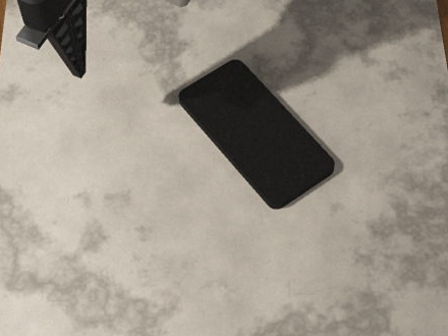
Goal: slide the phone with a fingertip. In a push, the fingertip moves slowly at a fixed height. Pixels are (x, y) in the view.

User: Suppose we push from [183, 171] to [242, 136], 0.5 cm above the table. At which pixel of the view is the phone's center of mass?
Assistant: [255, 131]

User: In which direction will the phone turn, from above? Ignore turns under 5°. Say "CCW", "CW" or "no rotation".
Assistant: no rotation
